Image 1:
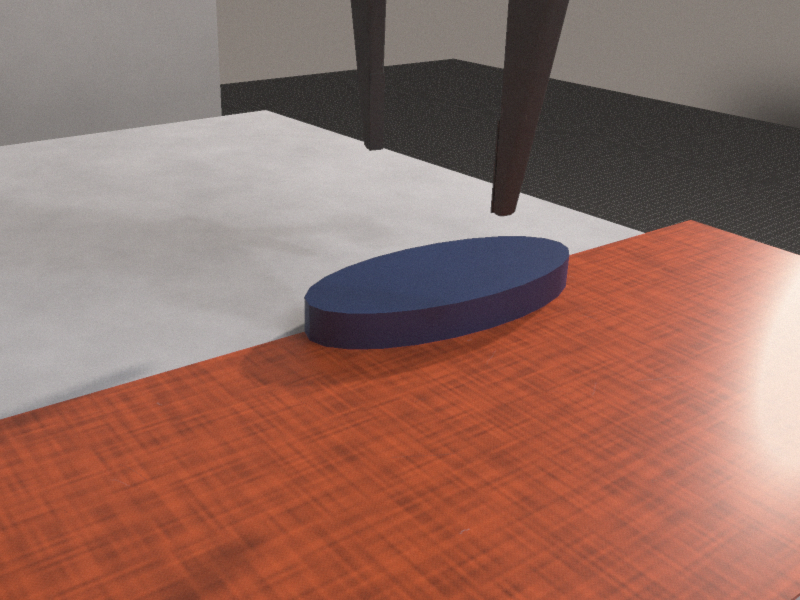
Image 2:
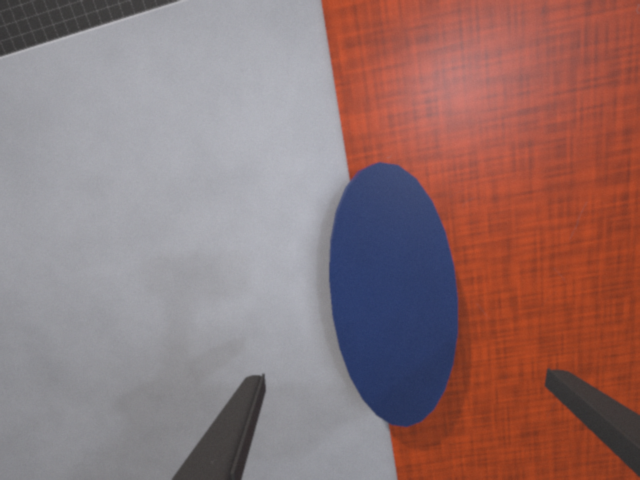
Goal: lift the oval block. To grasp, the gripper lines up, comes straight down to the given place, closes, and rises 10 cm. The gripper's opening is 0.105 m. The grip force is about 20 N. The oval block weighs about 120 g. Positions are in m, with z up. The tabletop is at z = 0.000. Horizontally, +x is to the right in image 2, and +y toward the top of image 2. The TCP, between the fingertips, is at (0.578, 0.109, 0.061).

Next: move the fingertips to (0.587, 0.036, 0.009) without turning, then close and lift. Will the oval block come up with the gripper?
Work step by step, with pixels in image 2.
Open fingertips: (301, 426) and (475, 424)
Their height above the table: 0.009 m
Way in: clear.
Between the pads: nothing. They close 0.002 m to the side of it.
Answer: No.

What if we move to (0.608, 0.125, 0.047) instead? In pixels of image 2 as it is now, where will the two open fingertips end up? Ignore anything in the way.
(341, 326) and (600, 320)

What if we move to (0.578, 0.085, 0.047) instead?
(274, 408) and (511, 404)

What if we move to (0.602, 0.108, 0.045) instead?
(326, 358) and (572, 353)
